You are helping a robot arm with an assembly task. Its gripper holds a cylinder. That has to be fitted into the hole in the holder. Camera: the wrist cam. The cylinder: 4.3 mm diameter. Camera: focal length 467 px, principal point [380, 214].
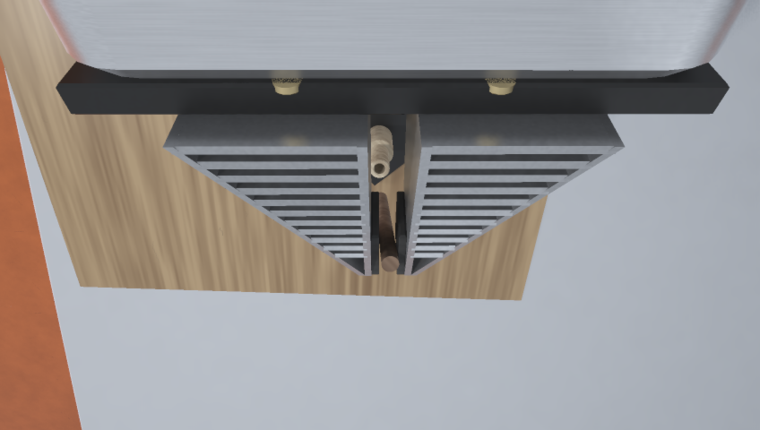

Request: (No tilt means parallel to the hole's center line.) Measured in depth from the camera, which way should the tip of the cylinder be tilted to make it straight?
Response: Toward the camera
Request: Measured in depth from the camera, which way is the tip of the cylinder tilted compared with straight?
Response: Away from the camera
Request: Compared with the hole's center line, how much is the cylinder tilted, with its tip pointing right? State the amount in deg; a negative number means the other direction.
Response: -2.3
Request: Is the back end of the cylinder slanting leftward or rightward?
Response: It slants rightward.
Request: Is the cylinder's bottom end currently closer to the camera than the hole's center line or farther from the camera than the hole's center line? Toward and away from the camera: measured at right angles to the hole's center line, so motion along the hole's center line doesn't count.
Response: Closer
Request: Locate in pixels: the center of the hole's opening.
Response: [379, 169]
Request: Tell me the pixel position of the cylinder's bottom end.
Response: [380, 198]
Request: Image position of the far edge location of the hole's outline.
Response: [379, 174]
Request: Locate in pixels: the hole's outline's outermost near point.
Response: [379, 163]
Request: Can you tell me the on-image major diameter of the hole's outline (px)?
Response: 11 px
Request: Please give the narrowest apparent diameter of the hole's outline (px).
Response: 10 px
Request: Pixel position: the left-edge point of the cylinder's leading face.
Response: [374, 198]
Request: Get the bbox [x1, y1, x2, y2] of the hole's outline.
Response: [373, 163, 385, 174]
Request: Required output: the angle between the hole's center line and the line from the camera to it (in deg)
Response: 24.2°
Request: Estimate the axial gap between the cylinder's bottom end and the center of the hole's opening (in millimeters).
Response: 32.1 mm
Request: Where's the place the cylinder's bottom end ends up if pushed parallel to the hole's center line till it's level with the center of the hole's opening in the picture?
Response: [380, 160]
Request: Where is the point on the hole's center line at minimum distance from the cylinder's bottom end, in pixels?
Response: [380, 207]
